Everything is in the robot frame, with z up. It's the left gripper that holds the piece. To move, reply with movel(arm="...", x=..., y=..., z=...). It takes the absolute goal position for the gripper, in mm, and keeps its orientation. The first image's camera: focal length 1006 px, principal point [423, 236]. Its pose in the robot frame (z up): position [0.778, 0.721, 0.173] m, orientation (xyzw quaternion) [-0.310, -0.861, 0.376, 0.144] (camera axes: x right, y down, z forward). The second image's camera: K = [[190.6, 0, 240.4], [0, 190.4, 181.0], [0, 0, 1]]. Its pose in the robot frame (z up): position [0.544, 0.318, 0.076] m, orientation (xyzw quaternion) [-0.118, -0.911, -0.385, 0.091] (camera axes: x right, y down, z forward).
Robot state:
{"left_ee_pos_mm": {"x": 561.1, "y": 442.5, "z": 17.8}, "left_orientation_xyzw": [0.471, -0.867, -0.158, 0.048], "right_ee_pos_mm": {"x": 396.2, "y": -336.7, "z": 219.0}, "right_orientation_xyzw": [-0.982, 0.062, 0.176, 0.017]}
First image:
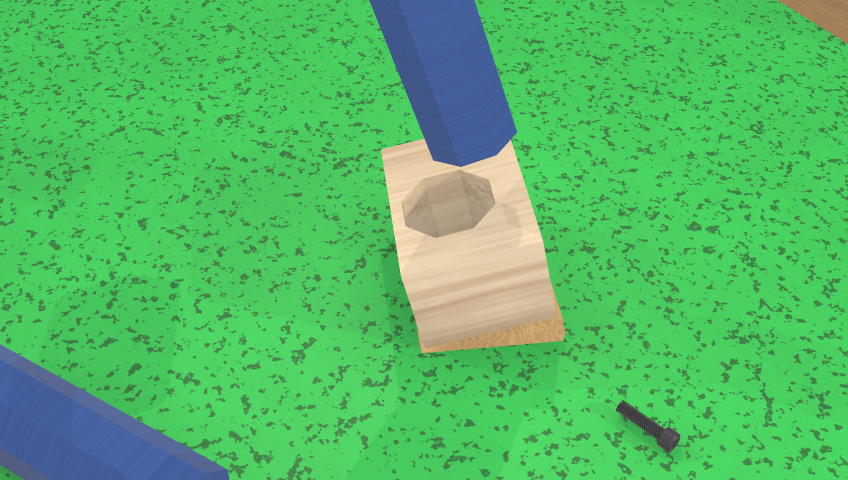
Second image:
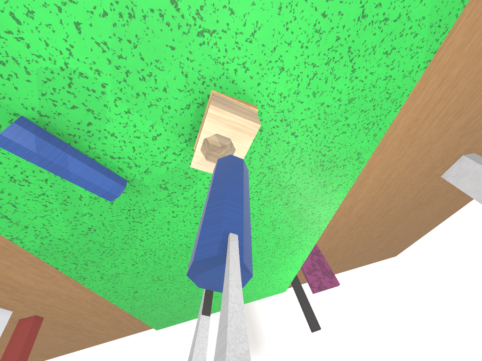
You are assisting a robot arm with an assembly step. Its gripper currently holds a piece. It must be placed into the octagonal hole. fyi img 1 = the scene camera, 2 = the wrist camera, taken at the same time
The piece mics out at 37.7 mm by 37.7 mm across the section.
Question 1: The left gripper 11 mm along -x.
movel(arm="left", x=550.1, y=442.5, z=17.8)
